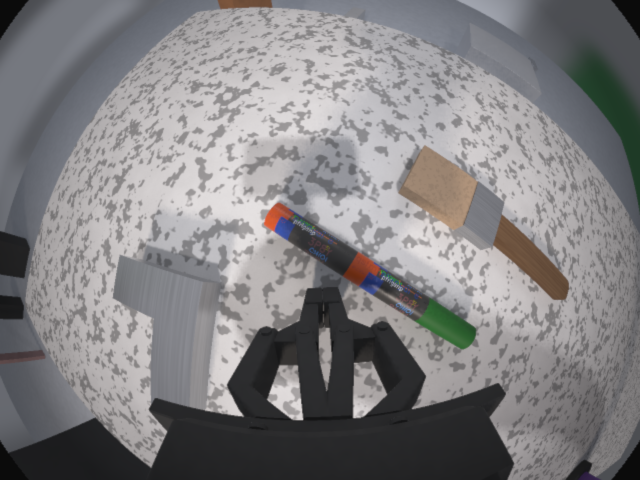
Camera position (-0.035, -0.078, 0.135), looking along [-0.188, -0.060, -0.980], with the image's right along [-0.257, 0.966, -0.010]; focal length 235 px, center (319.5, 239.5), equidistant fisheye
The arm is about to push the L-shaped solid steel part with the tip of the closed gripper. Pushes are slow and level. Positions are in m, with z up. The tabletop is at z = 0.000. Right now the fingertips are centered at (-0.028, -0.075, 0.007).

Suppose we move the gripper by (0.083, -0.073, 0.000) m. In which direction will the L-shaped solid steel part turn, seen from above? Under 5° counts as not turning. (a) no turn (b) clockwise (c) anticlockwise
b

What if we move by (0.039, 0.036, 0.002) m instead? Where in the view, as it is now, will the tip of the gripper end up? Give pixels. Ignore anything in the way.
(367, 380)
